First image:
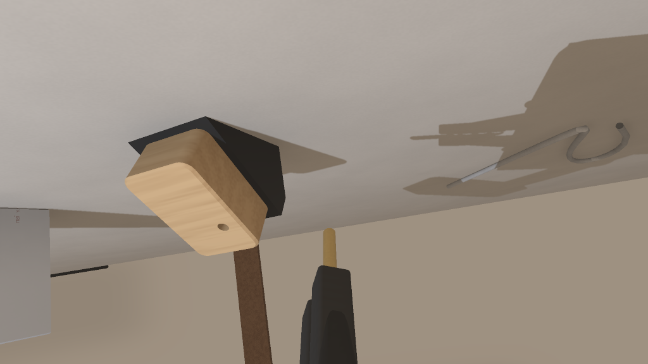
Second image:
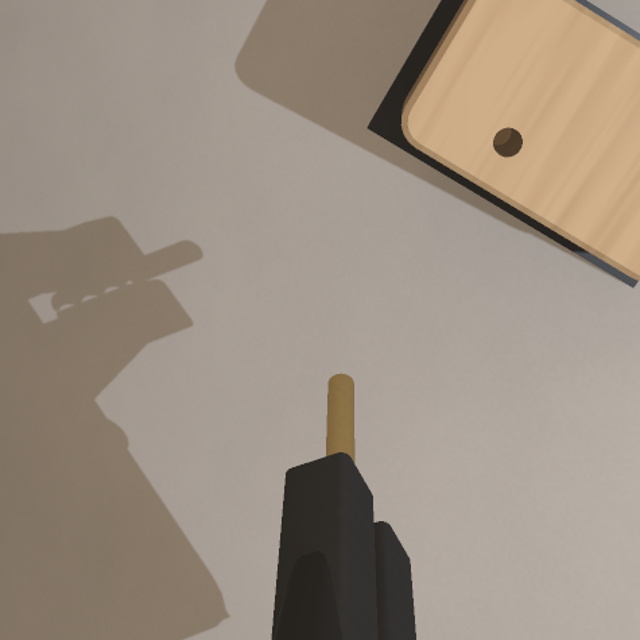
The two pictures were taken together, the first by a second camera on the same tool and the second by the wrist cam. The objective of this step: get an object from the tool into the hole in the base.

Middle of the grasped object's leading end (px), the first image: [329, 232]
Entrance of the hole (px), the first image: [223, 227]
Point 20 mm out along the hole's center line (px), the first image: [204, 280]
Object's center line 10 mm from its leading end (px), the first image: [329, 255]
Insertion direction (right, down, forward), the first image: [0.11, -0.72, 0.69]
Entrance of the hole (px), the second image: [507, 142]
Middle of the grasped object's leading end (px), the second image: [341, 382]
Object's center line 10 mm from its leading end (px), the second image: [340, 432]
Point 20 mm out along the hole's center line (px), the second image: [527, 163]
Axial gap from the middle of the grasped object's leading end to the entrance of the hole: 7.9 mm
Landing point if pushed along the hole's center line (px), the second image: [345, 361]
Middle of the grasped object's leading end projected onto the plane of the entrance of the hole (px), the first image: [331, 211]
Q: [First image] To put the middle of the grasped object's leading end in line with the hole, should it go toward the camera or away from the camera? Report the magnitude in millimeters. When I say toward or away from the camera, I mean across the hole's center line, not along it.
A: 21.1 mm away
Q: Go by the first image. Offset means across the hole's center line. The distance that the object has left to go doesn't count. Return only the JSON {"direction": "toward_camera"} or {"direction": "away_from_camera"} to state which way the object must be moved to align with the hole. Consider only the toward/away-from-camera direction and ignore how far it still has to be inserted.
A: {"direction": "away_from_camera"}
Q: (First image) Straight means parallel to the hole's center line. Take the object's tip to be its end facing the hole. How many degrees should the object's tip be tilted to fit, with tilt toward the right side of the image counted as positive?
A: 2°
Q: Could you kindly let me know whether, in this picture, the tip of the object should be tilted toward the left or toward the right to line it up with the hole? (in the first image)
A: The tip should be tilted toward the right.
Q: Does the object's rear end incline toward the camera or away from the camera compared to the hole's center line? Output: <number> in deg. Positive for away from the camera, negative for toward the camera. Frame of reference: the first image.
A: -16
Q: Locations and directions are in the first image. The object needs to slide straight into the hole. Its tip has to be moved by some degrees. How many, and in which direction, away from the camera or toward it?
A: 16 degrees, toward the camera.
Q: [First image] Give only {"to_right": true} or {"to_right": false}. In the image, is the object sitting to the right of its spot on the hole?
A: {"to_right": true}
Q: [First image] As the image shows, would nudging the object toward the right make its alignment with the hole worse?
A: Yes
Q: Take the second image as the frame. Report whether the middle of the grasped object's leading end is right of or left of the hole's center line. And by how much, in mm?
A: 21.8 mm left
